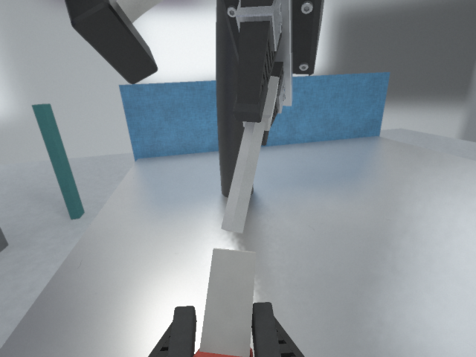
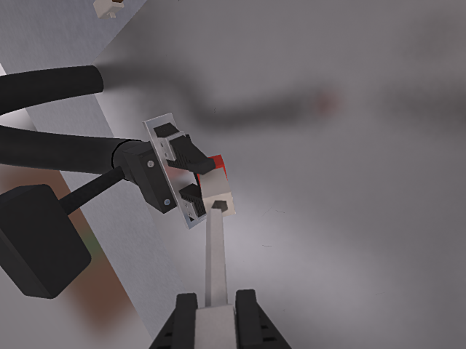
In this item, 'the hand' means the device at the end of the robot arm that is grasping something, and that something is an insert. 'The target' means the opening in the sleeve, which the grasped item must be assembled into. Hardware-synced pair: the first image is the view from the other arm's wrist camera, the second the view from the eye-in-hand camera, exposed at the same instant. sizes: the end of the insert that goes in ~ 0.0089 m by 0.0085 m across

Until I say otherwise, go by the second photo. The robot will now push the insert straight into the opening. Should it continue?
Not yet. Tilt the insert's rear end 7° right and 7° closer to the camera, pivoting on its leading end. Move the insert 3.4 mm right and 2.0 mm farther from the camera. Then guide it straight in.
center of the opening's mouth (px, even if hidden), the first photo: [235, 252]
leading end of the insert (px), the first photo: [232, 231]
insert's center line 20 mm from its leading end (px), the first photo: [242, 184]
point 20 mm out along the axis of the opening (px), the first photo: [239, 205]
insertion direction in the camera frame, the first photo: [-0.10, 0.90, -0.42]
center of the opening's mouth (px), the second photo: [219, 206]
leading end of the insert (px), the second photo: [214, 213]
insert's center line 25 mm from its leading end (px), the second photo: [215, 253]
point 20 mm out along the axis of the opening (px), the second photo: [225, 230]
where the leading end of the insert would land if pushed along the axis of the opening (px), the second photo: [213, 205]
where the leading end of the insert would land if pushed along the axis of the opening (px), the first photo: [229, 251]

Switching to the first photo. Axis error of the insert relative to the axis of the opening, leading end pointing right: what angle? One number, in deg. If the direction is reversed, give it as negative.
-7

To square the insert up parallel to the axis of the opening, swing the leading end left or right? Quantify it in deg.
7° right

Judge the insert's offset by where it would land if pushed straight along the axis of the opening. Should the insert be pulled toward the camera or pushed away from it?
pushed
